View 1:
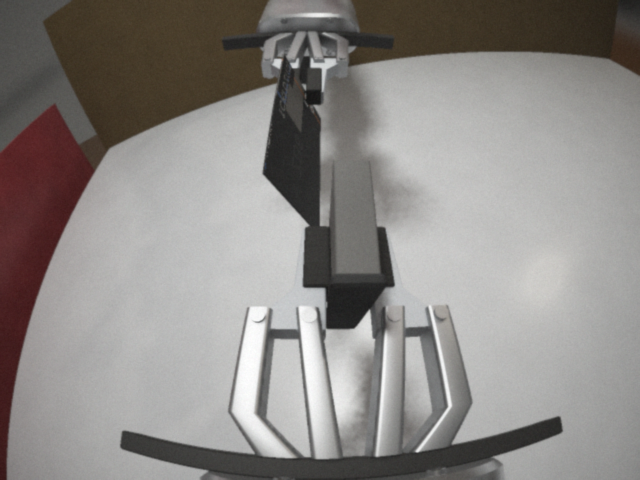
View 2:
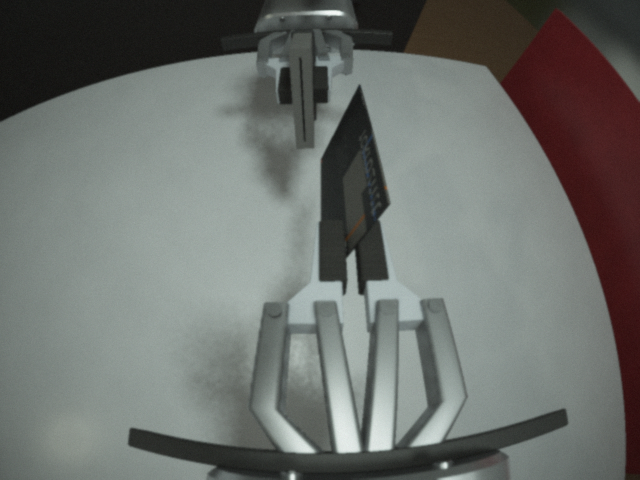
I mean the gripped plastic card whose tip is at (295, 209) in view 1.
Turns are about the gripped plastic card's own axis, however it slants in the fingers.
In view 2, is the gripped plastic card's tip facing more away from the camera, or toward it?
away
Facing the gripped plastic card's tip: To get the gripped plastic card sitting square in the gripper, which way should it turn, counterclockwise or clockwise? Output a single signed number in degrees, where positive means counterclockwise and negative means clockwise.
-22
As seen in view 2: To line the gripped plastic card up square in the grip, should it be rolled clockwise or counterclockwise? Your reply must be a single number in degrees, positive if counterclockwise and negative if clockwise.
22
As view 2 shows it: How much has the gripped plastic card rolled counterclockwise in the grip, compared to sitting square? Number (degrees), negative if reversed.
-22
